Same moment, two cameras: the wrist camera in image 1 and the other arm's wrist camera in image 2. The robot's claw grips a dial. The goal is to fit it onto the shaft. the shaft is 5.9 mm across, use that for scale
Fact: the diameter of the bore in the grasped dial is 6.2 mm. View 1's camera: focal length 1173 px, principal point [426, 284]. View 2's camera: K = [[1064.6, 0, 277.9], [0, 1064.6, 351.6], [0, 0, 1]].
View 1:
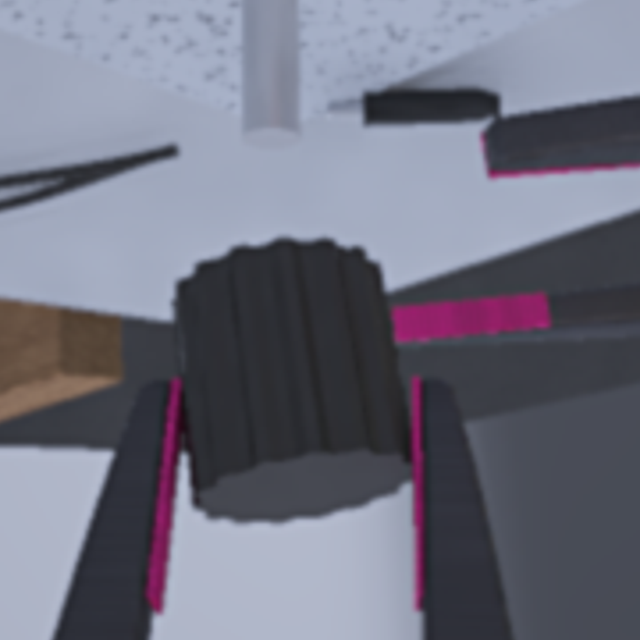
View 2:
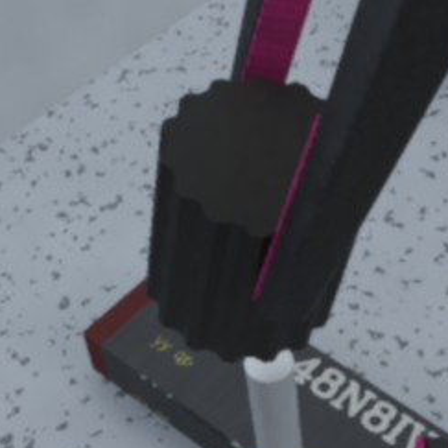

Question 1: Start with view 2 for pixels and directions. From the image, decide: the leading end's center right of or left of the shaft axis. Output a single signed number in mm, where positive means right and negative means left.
-2.1
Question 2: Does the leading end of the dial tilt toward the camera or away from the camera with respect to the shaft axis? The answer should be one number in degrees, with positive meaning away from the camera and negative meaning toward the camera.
7
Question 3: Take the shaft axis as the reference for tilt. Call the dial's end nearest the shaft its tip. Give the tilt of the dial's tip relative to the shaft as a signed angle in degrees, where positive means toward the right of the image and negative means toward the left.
-13°
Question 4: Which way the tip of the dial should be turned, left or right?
It should be turned to the right.
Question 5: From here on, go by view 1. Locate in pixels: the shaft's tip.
[271, 139]
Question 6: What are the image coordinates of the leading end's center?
[278, 288]
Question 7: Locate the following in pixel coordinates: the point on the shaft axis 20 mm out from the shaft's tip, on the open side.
[273, 336]
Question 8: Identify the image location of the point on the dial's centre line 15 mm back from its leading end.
[298, 431]
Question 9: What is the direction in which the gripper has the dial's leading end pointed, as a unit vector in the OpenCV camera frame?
[-0.18, -0.89, 0.42]
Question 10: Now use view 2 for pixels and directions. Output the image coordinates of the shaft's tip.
[269, 362]
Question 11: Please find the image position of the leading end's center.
[240, 284]
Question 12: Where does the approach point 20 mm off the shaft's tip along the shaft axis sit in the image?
[254, 245]
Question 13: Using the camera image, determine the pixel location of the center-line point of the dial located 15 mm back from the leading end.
[260, 192]
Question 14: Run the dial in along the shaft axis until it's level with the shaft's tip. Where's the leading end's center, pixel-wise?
[252, 367]
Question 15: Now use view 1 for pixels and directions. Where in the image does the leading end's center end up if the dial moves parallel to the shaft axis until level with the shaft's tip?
[276, 146]
